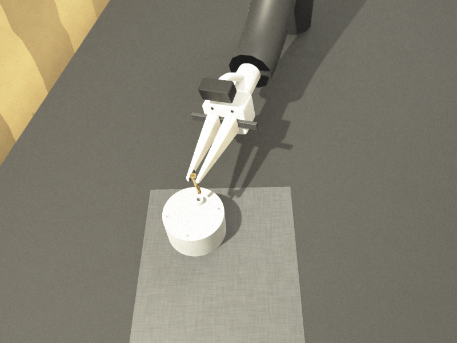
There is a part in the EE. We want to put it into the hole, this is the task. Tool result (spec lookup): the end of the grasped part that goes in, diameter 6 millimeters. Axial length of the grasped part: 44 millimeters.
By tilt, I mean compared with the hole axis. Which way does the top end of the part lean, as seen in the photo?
Left
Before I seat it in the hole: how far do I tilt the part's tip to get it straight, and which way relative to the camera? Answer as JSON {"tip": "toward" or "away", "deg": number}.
{"tip": "away", "deg": 4}
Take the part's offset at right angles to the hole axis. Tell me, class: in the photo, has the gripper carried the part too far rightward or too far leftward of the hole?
It has carried it too far rightward.
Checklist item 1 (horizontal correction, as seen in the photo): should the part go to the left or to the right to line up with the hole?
Left
